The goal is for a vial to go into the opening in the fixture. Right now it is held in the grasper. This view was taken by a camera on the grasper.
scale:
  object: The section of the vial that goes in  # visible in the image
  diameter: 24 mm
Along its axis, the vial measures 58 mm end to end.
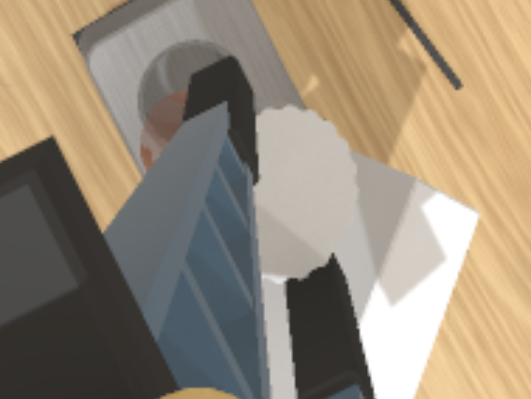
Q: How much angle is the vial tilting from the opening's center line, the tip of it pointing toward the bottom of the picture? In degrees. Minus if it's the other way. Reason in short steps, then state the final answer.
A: Tip at (187, 140)
50 mm back along its center line: (266, 182)
If it were straight, that would be at (236, 216)
The difference has a component of 29.8 px toward the top of the picture
At about 5.49 px/mm, that's 29.8 / 5.49 = 5.4 mm
Its back end leans asin(5.4 / 50) = 6° that way, so its tip points toward the bottom of the picture
Answer: +6
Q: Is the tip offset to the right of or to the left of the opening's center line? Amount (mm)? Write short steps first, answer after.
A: Tip at (187, 140), opening at (193, 97)
Gap along the axis ≈ 15.3 mm
Pushed straight in, it lands at (176, 124)
Its miss has a component of 17.3 px to the left
Scale that way ≈ 3.79 px/mm
Offset = 17.3 / 3.79 = 4.6 mm
Answer: Left, 4.6 mm
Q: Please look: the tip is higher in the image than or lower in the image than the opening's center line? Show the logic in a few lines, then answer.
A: Tip at (187, 140), opening at (193, 97)
Gap along the axis ≈ 15.3 mm
Pushed straight in, it lands at (176, 124)
Its miss has a component of 26.0 px toward the bottom of the picture
Scale that way ≈ 3.93 px/mm
Offset = 26.0 / 3.93 = 6.6 mm
Answer: Lower
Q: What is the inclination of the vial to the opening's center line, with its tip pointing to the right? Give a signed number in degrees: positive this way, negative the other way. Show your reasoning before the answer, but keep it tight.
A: Tip at (187, 140)
50 mm back along its center line: (266, 182)
If it were straight, that would be at (236, 216)
The difference has a component of 31.4 px to the right
At about 5.17 px/mm, that's 31.4 / 5.17 = 6.1 mm
Its back end leans asin(6.1 / 50) = 7° that way, so its tip points to the left
Answer: -7
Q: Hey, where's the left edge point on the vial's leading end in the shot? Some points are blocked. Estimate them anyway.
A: (143, 144)
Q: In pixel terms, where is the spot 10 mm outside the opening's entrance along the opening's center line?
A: (201, 106)
